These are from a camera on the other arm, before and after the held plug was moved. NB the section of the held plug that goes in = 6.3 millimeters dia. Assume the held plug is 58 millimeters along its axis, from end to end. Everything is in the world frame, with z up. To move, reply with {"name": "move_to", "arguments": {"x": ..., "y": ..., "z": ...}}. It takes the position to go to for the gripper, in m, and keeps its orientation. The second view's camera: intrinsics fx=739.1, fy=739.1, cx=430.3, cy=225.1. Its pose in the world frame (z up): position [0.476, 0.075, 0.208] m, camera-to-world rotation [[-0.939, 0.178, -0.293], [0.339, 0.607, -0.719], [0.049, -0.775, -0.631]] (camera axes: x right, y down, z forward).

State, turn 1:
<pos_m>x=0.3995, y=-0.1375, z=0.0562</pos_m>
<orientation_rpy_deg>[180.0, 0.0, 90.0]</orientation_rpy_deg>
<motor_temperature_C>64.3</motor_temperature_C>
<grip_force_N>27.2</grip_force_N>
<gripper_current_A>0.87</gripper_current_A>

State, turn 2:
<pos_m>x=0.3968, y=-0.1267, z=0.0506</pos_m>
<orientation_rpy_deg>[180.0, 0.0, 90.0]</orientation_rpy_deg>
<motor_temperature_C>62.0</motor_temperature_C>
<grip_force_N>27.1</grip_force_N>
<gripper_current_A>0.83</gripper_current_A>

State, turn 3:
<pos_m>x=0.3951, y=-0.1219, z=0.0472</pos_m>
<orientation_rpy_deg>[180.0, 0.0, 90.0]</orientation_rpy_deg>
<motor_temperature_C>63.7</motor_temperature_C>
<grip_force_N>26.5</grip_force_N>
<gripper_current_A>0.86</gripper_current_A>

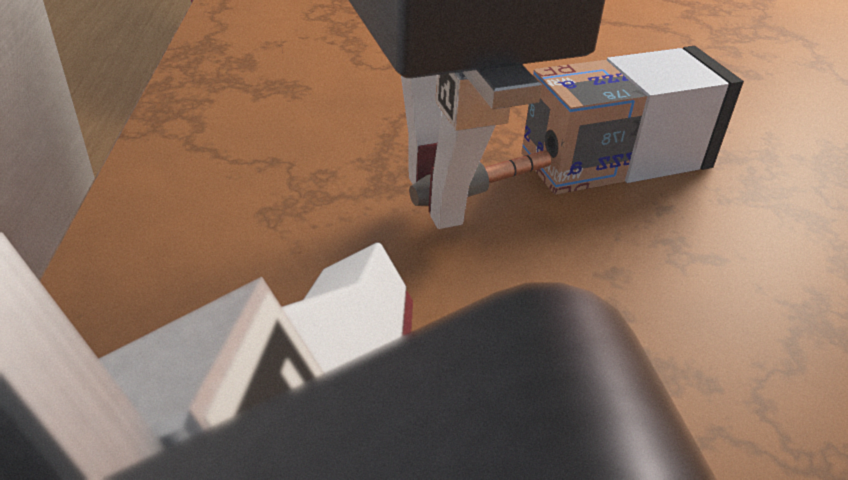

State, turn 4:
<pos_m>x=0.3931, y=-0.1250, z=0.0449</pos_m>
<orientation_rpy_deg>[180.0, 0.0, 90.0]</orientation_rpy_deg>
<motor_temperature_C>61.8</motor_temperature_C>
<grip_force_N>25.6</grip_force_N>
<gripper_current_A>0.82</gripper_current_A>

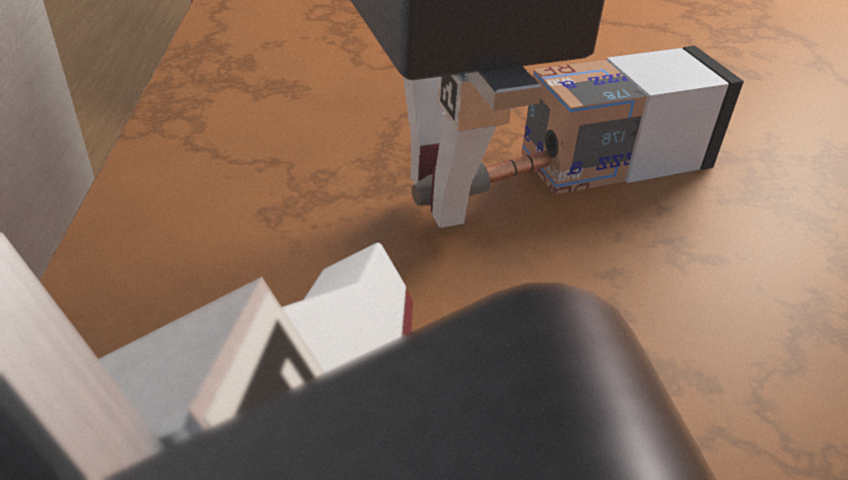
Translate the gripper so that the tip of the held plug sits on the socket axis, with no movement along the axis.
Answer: {"name": "move_to", "arguments": {"x": 0.3931, "y": -0.1252, "z": 0.0512}}
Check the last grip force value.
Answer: 25.6 N
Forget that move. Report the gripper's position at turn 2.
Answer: x=0.3968, y=-0.1267, z=0.0506
